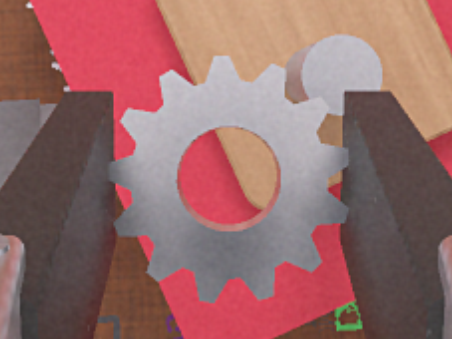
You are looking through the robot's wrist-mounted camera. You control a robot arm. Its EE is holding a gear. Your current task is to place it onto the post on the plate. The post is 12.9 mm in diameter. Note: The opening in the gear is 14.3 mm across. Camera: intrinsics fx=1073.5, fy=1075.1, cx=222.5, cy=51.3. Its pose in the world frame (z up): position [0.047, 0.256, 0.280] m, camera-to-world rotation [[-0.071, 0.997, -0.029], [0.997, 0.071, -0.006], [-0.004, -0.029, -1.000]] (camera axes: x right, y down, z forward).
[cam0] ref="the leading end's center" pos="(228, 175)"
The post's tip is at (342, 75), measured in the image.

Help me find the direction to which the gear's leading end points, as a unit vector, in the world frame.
[0.06, 0.00, -1.00]
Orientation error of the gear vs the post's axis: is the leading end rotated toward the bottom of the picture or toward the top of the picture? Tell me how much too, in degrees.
Down, 3°
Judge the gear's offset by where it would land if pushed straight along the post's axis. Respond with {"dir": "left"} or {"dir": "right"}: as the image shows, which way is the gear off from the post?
{"dir": "left"}
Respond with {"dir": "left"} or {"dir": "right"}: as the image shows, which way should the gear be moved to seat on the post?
{"dir": "right"}
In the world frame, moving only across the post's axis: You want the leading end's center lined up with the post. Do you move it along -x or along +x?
-x
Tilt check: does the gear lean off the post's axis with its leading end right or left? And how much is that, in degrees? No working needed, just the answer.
0°
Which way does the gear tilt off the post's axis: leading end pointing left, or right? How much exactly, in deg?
0°
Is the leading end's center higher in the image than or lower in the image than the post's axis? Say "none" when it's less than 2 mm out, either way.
Lower
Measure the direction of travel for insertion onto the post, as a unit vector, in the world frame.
[0.00, 0.00, -1.00]
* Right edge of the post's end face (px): (382, 75)
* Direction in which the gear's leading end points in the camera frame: [0.00, 0.09, 1.00]
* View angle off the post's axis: 6°
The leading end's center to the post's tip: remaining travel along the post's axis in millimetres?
Hard to tell when looking along the axis: probably 0 to 17 mm. A side view would settle it.
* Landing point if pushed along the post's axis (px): (228, 169)
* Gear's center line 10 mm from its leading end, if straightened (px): (228, 182)
